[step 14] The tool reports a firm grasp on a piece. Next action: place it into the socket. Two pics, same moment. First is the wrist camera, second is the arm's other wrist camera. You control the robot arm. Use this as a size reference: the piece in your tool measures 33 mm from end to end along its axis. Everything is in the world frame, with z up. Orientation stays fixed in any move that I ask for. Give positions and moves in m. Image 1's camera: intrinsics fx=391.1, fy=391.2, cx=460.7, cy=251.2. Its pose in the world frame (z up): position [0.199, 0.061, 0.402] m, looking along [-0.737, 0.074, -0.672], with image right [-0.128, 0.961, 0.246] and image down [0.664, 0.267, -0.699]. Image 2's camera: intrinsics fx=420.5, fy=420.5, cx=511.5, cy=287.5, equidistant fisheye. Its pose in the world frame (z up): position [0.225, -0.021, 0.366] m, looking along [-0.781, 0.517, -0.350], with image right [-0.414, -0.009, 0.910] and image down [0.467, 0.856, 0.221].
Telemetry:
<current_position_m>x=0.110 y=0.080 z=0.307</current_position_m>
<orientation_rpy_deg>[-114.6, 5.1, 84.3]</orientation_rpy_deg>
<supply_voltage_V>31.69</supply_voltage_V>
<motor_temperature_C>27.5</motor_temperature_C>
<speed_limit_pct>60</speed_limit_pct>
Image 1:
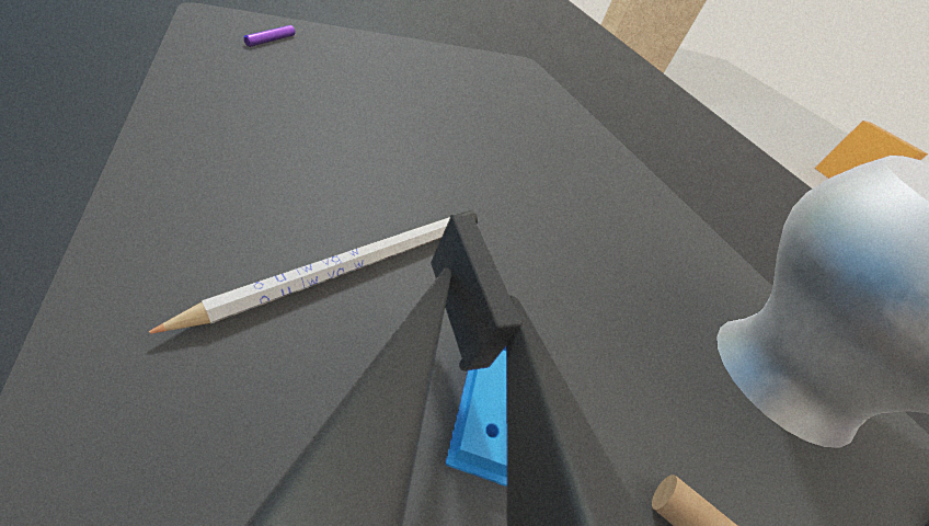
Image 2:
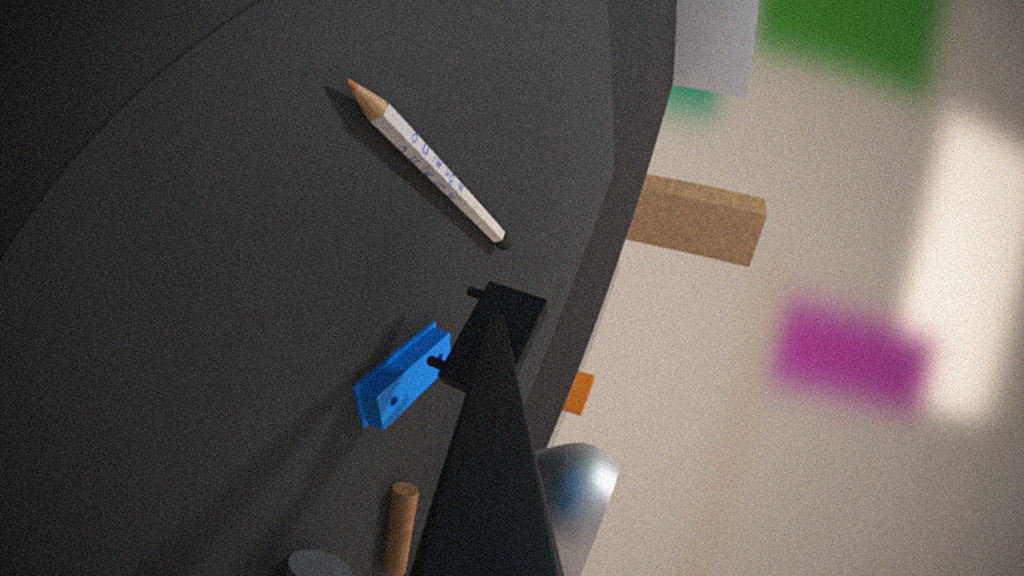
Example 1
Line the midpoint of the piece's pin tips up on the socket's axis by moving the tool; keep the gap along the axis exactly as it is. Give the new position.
x=0.123 y=0.102 z=0.307
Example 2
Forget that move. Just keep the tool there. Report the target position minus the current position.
x=0.000 y=0.000 z=0.000
